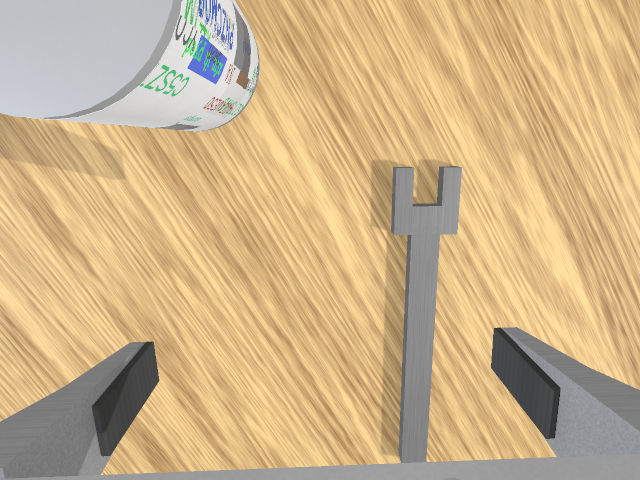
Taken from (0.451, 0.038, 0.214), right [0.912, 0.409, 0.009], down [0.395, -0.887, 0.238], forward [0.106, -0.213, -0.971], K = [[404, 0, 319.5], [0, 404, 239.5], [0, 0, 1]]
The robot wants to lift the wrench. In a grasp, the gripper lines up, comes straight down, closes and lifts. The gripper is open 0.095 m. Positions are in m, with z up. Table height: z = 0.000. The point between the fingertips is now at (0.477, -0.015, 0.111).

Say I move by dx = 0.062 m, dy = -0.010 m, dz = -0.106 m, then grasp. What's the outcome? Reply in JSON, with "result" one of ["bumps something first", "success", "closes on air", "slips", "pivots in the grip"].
{"result": "success"}

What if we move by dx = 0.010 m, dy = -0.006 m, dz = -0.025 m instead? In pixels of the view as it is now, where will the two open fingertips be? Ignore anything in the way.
(206, 347) and (477, 336)

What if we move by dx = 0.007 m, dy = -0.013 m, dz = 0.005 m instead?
(158, 418) and (497, 404)

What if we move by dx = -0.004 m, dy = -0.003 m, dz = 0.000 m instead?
(141, 365) and (474, 352)

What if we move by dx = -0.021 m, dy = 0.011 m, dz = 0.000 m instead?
(98, 299) and (446, 285)

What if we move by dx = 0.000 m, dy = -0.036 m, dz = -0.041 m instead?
(167, 379) and (404, 370)

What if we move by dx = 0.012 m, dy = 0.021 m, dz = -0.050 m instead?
(251, 262) and (491, 252)

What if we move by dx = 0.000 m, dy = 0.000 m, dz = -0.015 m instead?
(174, 336) and (472, 324)

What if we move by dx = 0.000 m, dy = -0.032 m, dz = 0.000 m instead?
(122, 449) and (437, 436)
